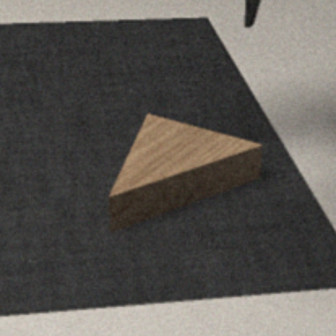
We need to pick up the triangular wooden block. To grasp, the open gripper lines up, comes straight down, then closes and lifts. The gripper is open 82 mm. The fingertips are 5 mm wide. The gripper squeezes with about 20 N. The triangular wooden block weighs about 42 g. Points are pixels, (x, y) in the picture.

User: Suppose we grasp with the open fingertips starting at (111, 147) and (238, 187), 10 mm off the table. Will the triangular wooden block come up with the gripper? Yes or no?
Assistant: Yes
